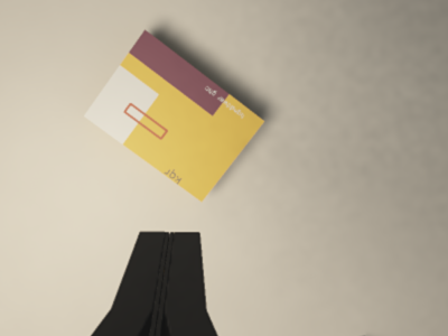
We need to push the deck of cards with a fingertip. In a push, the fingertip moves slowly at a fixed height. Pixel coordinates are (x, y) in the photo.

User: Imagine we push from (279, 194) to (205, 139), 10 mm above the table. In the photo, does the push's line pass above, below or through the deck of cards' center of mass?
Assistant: Through it

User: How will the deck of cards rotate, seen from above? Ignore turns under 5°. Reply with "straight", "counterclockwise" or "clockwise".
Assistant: straight
